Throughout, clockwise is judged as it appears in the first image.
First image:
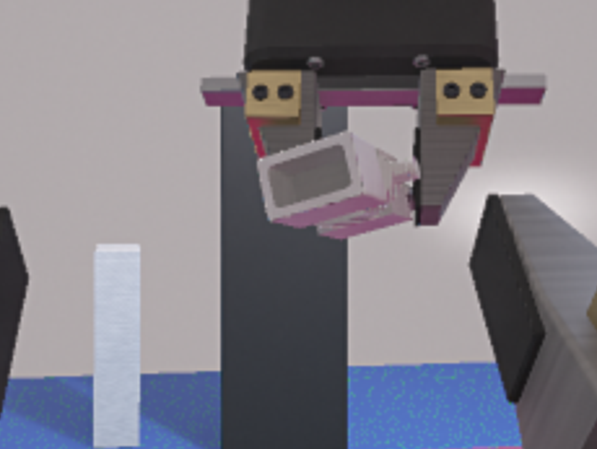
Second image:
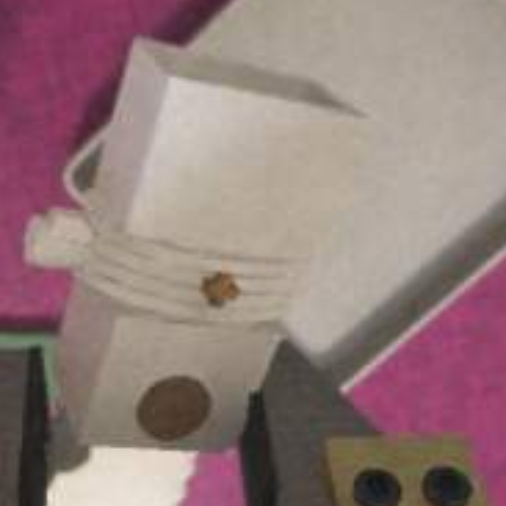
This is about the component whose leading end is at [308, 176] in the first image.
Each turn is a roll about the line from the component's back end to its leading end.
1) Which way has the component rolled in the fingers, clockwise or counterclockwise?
Counterclockwise
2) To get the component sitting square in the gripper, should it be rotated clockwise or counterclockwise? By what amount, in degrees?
Clockwise, 14°
